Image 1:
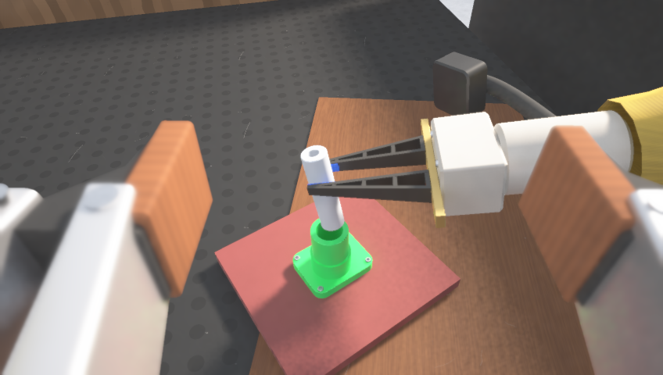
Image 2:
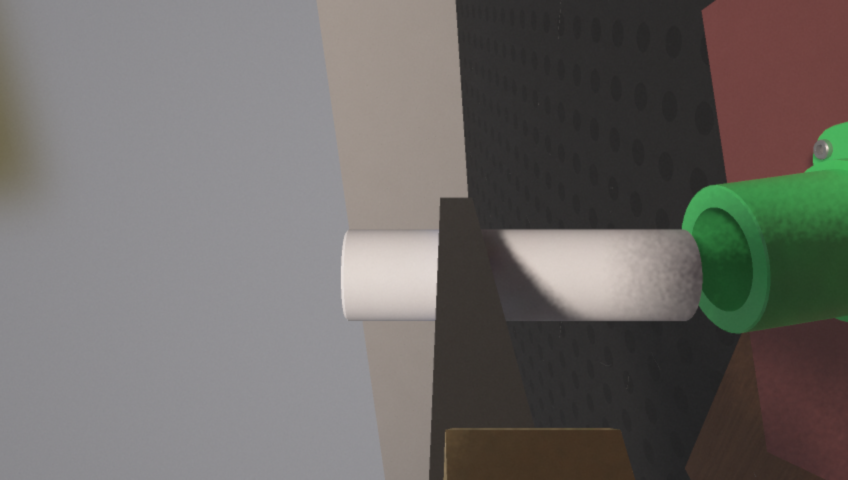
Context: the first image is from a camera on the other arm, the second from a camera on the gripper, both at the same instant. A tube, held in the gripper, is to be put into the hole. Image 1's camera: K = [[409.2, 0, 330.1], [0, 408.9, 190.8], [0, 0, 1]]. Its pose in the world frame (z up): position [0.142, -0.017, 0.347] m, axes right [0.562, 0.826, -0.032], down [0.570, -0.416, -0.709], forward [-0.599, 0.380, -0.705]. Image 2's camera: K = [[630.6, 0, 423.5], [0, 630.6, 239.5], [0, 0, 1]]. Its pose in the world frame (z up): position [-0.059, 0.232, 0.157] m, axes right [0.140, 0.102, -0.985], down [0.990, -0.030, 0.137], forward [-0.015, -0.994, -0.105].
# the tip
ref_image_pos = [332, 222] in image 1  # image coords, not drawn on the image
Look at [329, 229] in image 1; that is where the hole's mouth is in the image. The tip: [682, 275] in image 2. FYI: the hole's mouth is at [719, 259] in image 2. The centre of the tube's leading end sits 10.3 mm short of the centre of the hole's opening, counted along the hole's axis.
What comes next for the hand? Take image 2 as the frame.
Swing the tube's rear end 9° toward the bottom of the picture and 5° nearer to the camera, pivoting on its tip. Move the tube 2.1 mm toward the top of the picture and 2.3 mm further from the camera. Then push it straight in.
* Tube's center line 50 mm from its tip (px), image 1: [320, 176]
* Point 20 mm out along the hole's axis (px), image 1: [328, 214]
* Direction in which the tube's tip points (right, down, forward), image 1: [0.19, 0.73, 0.65]
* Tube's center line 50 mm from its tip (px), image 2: [449, 275]
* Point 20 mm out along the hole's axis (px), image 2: [633, 272]
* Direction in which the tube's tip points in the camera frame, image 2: [1.00, 0.00, 0.00]
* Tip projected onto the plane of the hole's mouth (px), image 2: [727, 268]
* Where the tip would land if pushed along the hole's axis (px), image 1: [333, 230]
